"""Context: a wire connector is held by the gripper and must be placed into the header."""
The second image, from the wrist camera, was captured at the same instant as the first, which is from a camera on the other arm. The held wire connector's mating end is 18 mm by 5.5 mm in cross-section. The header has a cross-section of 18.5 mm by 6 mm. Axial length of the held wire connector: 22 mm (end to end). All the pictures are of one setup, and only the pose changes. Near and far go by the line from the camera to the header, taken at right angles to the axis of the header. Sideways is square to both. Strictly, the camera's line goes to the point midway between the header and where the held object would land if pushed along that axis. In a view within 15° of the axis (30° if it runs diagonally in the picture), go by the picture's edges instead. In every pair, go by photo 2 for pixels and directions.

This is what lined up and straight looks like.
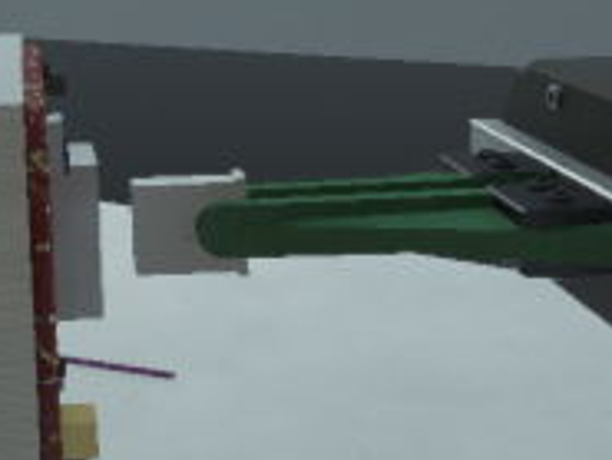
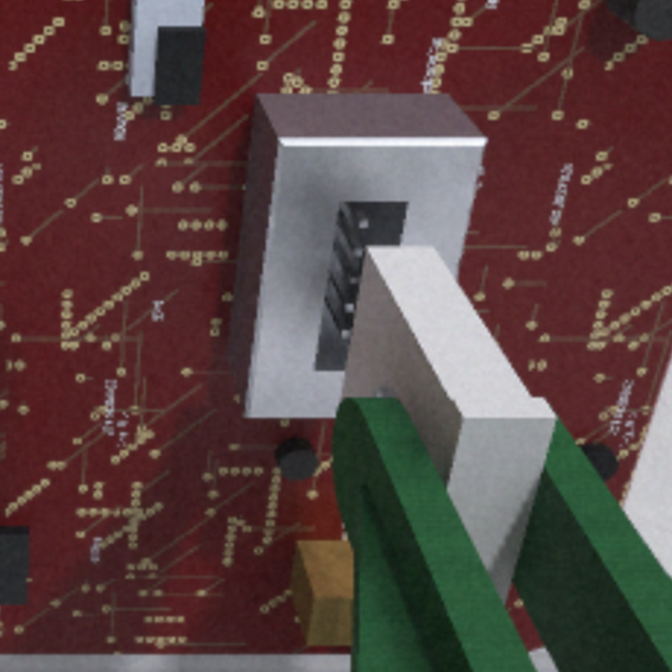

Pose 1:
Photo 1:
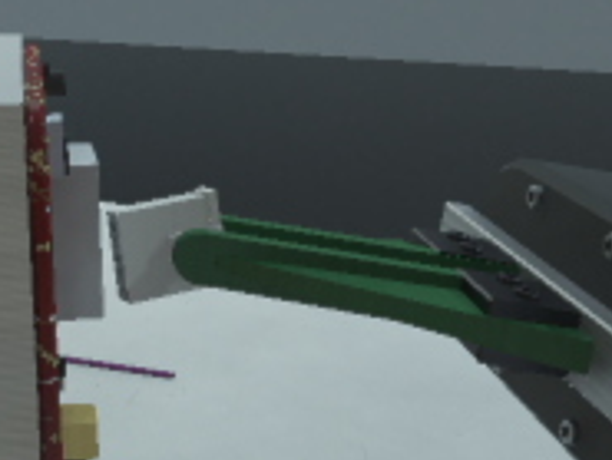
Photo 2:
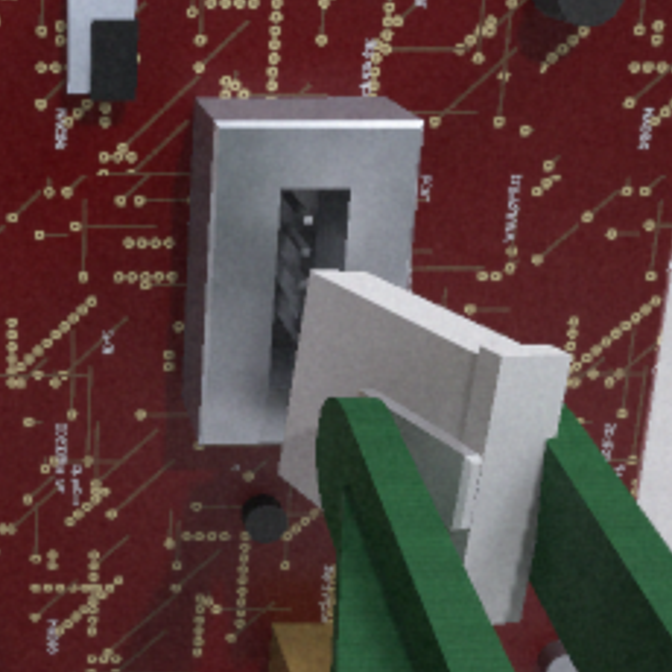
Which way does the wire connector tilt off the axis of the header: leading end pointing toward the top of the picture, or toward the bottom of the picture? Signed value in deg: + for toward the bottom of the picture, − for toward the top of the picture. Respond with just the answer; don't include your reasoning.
2.9
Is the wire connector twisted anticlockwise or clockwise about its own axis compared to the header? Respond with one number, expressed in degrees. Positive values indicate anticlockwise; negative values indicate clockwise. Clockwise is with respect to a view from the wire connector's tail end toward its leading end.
-7.4
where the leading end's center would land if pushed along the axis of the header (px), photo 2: (307, 354)
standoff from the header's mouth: 3.4 mm

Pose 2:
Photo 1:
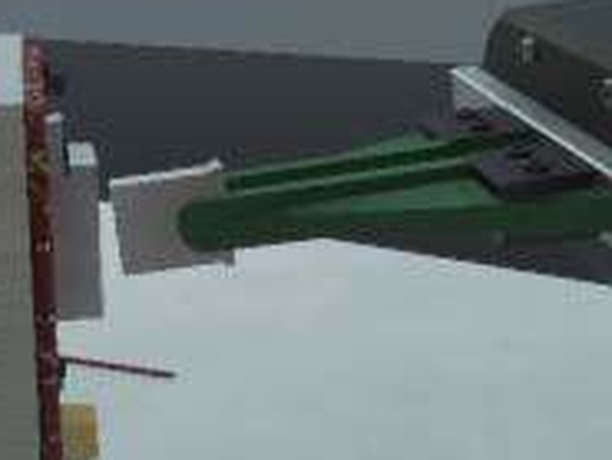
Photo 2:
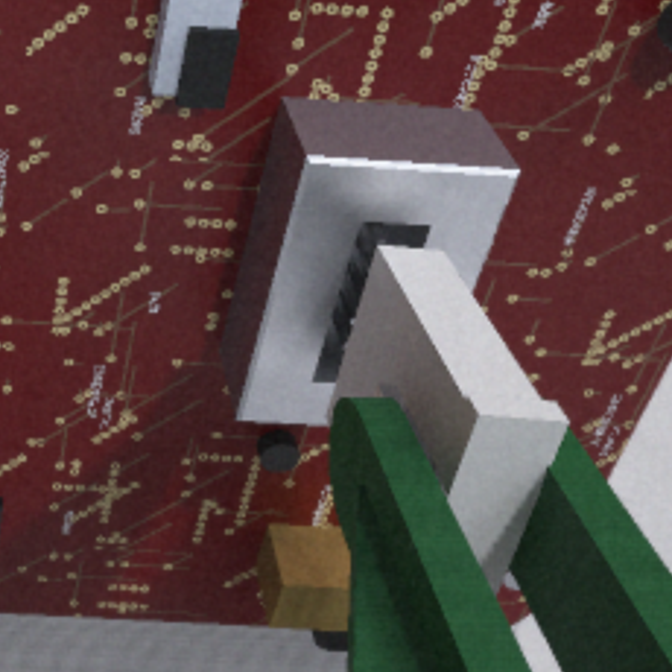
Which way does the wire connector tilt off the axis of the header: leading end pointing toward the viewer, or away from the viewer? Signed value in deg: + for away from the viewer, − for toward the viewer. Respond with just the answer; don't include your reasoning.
5.2
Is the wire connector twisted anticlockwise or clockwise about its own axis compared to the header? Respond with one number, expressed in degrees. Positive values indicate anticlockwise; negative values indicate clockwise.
-1.7
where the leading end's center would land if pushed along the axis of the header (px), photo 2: (369, 308)
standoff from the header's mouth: 3.5 mm

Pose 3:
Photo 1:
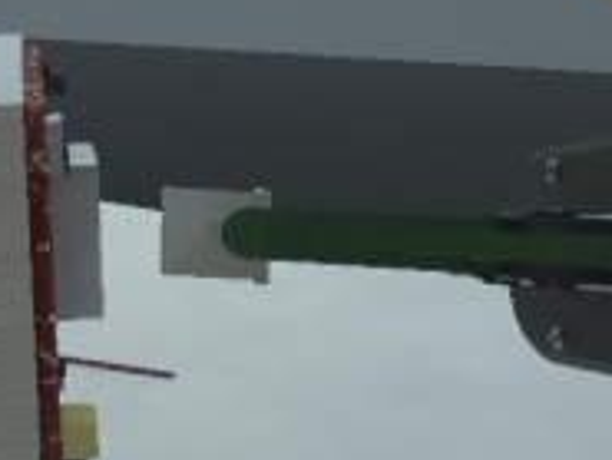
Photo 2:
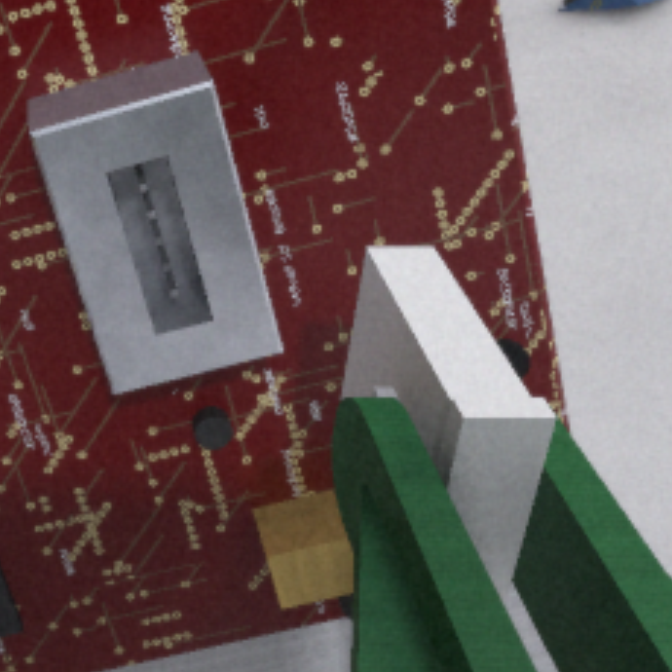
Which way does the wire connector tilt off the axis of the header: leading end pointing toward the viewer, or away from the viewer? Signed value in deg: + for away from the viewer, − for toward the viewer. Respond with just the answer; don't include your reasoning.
-5.7
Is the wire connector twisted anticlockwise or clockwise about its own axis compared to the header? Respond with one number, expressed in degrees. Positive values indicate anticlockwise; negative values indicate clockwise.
-17.6
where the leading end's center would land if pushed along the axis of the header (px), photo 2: (338, 258)
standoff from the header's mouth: 14.2 mm

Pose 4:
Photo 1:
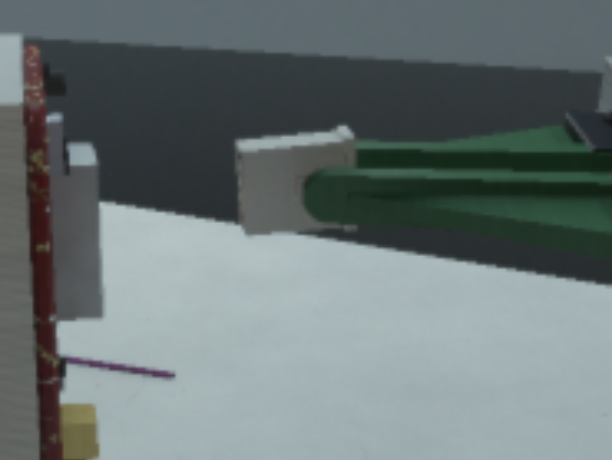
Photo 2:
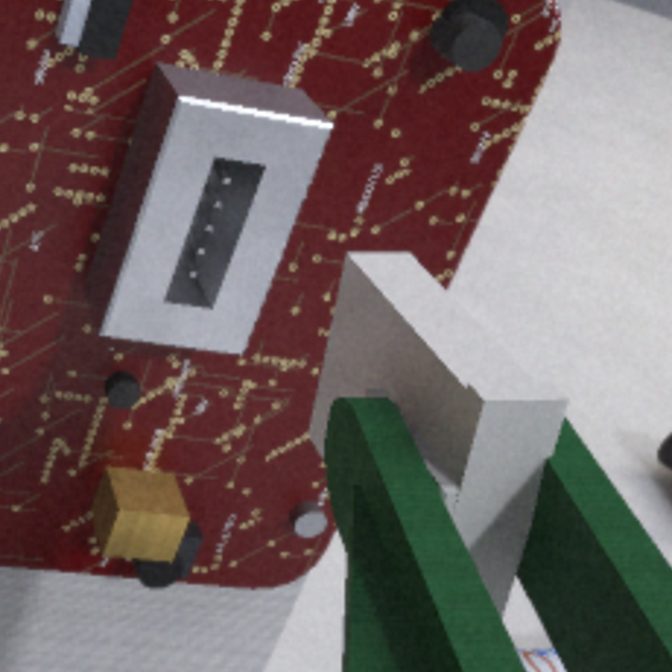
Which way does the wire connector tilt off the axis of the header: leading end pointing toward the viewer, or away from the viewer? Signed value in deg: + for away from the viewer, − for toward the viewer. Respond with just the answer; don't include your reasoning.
2.2
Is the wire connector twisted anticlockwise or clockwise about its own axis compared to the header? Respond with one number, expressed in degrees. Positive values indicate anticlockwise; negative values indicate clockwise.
8.9
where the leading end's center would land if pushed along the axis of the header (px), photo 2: (248, 188)
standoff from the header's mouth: 28.3 mm
